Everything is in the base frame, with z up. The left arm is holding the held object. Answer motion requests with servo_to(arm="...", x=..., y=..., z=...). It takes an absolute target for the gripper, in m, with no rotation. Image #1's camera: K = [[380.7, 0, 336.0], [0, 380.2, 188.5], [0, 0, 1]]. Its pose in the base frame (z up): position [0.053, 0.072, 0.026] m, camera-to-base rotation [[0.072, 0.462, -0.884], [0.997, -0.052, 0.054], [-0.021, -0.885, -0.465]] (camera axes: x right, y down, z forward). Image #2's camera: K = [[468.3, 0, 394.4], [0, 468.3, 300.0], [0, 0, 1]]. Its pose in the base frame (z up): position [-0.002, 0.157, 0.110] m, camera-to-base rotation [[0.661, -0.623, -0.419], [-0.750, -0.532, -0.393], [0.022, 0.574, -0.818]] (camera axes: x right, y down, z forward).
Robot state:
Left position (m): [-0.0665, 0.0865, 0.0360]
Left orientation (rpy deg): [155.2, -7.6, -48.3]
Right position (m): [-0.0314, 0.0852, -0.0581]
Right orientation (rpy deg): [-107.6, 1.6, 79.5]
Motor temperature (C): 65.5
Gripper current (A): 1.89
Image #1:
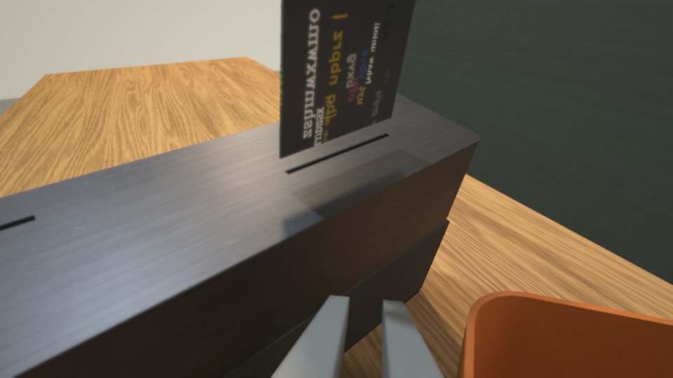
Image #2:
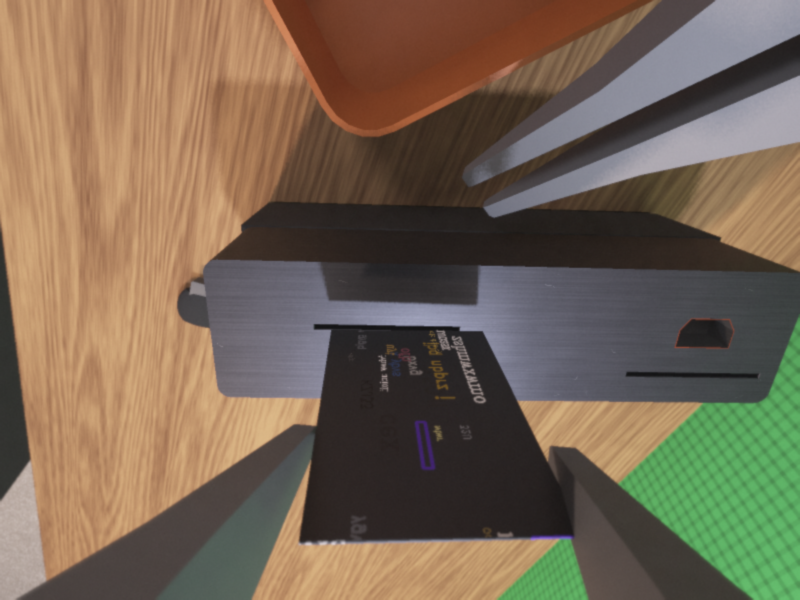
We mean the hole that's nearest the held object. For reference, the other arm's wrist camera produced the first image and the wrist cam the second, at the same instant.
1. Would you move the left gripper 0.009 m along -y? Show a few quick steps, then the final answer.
Now at [-0.0665, 0.0865, 0.0360]
Move by [0.0000, -0.0090, 0.0000]
x: -0.0665 + 0.0000 = -0.0665
y: 0.0865 - 0.0090 = 0.0775
z: 0.0360 + 0.0000 = 0.0360
=> servo_to(arm="left", x=-0.0665, y=0.0775, z=0.0360)
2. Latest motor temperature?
65.5 C
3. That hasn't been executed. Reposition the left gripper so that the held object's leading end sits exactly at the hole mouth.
servo_to(arm="left", x=-0.0758, y=0.0879, z=0.0264)
